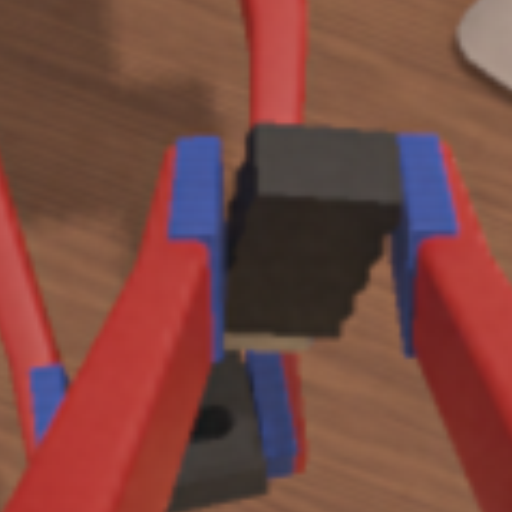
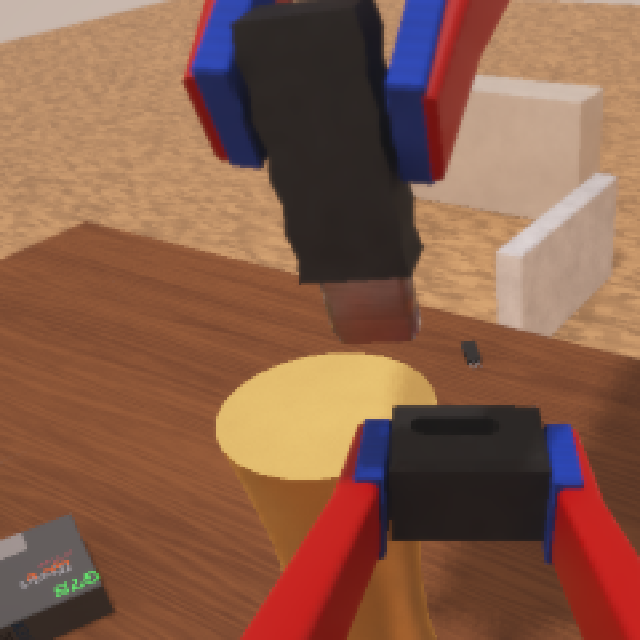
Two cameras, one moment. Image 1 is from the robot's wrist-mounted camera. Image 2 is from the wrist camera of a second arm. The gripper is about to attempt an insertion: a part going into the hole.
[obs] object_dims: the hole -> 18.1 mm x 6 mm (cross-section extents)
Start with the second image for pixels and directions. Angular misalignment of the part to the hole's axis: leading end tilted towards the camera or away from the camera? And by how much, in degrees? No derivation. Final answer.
1° away

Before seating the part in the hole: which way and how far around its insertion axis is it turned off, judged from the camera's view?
clockwise 11°

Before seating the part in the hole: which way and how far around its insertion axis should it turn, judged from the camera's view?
counterclockwise 11°

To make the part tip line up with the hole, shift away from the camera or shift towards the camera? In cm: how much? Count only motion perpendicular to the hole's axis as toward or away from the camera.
0.5 cm away

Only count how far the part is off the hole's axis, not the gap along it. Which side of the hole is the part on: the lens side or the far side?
the lens side

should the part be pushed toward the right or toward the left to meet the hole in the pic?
toward the right

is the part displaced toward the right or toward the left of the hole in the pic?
toward the left

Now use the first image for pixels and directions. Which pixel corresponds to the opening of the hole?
(181, 429)

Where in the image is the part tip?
(259, 339)

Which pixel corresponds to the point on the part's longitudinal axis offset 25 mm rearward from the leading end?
(287, 268)

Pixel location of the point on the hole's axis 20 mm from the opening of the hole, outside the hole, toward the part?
(172, 390)

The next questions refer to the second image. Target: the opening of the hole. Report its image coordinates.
(455, 425)

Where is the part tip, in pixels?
(379, 337)

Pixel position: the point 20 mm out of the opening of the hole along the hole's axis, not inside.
(458, 338)

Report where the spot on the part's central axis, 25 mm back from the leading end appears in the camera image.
(348, 205)

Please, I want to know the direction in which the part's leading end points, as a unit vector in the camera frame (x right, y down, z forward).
[0.15, 0.78, 0.61]

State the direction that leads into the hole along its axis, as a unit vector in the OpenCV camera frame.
[-0.03, 0.80, 0.60]

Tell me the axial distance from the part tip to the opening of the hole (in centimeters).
2.3

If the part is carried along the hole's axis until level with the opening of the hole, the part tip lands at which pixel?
(381, 438)

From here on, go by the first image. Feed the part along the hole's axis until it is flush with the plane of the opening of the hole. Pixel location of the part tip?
(261, 387)

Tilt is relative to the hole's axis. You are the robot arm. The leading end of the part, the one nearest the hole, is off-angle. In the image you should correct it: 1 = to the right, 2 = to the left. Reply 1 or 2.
1

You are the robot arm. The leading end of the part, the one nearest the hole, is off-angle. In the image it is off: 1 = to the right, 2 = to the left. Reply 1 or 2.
2
